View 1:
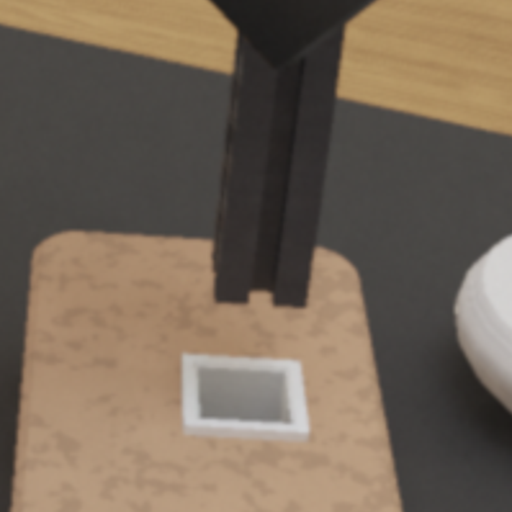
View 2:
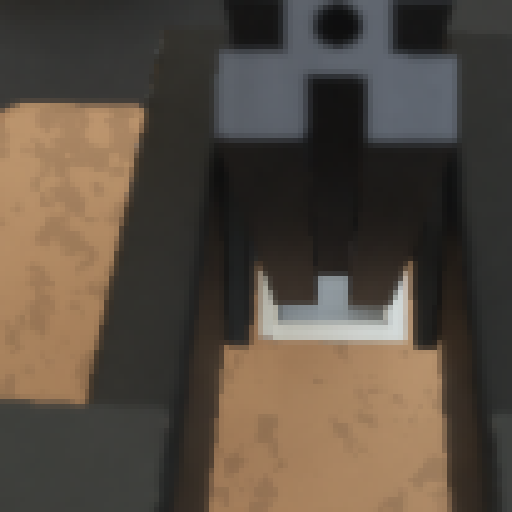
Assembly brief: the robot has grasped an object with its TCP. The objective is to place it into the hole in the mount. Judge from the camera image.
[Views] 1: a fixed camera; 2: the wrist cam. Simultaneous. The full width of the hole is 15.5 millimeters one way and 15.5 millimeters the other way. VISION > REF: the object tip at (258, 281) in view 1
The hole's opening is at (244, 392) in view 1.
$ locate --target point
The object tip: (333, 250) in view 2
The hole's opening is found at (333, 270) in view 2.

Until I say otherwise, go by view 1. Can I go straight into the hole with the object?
Yes. It's lined up and straight, so guide it straight in.
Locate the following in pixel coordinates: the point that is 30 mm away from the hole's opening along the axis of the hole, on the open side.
(263, 240)
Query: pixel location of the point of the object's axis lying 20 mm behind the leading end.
(271, 175)
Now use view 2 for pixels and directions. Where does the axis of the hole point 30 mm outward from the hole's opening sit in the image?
(333, 242)
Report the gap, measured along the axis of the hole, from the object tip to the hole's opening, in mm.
22.2 mm
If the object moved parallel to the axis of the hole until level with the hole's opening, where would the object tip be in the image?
(333, 270)
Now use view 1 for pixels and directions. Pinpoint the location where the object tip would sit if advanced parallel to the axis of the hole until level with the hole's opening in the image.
(244, 392)
